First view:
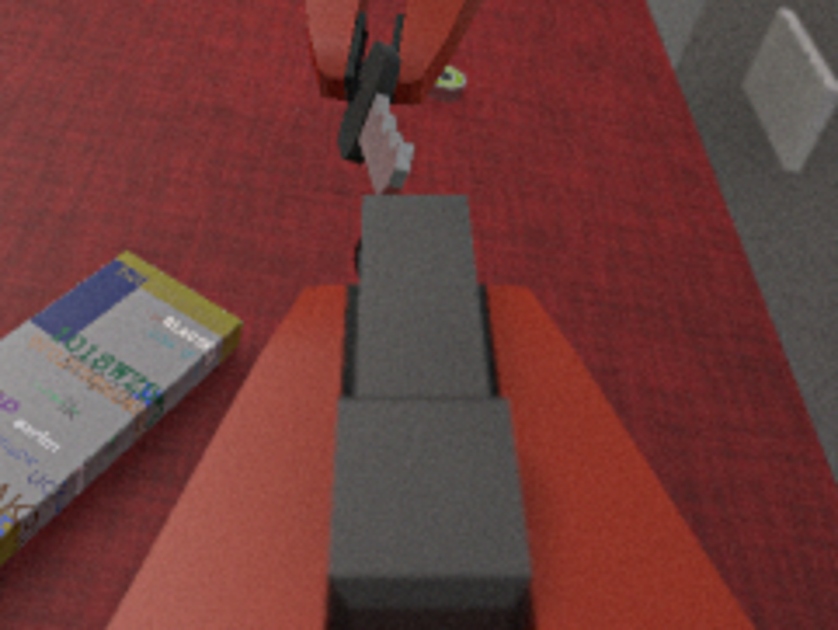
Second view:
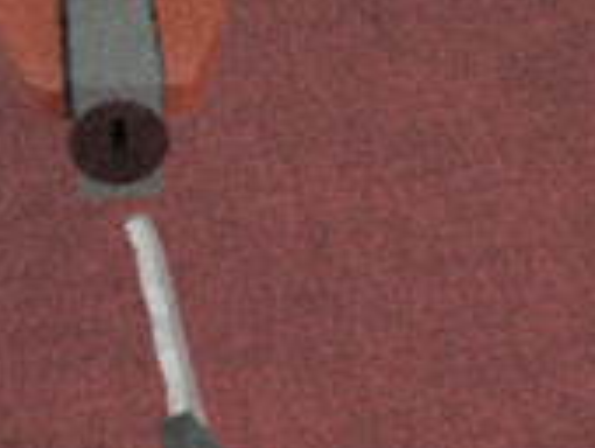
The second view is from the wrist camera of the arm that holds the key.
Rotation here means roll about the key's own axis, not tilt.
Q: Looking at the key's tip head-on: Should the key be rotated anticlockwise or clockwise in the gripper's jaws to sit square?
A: Anticlockwise
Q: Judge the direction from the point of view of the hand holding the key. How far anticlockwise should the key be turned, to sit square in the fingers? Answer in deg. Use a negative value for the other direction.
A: -19
